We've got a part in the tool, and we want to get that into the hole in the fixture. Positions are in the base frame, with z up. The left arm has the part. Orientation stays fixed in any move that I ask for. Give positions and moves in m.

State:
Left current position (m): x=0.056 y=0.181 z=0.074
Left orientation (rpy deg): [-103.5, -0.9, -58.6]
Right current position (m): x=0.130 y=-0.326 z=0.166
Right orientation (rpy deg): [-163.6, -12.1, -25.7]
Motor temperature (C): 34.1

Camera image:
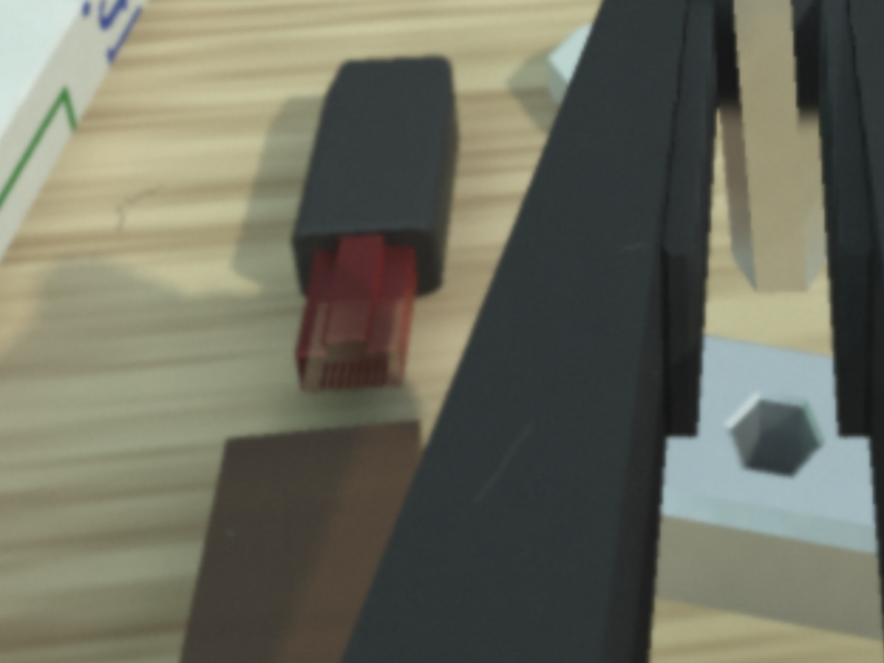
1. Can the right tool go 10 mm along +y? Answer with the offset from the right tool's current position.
x=0.000 y=0.010 z=0.000
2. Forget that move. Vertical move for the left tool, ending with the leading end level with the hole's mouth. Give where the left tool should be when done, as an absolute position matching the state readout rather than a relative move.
x=0.056 y=0.181 z=0.040
